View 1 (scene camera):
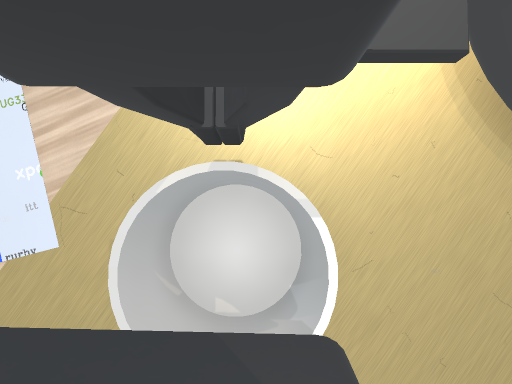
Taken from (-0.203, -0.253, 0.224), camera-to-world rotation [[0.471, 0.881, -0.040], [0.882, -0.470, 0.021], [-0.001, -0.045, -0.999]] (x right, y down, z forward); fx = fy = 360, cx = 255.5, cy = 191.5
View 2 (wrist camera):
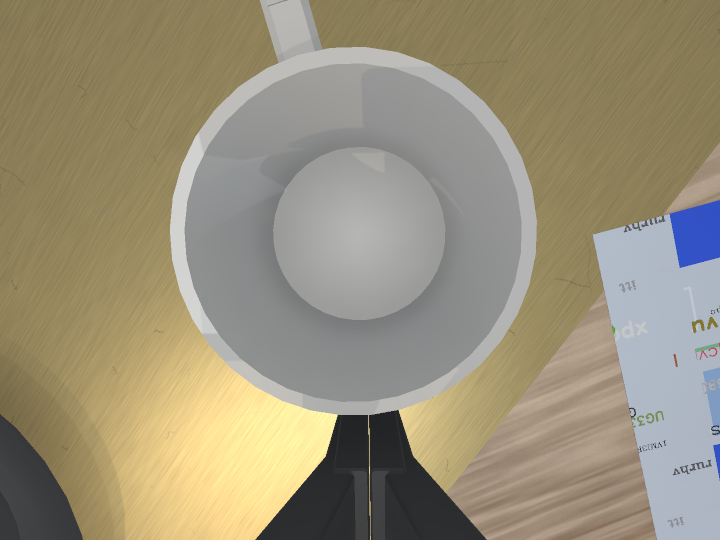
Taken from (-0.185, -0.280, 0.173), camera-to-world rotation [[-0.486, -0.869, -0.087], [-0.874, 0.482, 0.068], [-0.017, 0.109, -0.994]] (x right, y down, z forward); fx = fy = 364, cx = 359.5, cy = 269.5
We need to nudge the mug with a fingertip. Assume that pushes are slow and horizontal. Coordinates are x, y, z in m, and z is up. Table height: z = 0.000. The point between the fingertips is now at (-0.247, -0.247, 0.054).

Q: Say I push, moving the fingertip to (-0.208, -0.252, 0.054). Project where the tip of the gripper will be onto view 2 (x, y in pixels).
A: (325, 329)

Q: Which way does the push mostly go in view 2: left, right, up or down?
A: up

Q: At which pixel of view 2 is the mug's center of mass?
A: (352, 222)

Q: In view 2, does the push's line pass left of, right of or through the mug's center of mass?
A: Left of it

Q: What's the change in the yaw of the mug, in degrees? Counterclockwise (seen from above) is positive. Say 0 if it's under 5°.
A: -10

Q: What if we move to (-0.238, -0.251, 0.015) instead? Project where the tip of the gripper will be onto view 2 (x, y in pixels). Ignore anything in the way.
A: (365, 364)

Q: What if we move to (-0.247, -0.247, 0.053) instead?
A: (368, 430)
